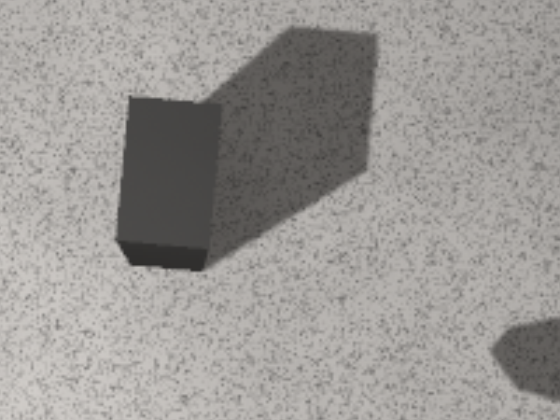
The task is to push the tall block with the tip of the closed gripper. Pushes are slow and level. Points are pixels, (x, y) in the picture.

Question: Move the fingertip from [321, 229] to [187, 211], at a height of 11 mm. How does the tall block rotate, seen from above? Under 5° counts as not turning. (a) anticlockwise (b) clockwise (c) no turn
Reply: c
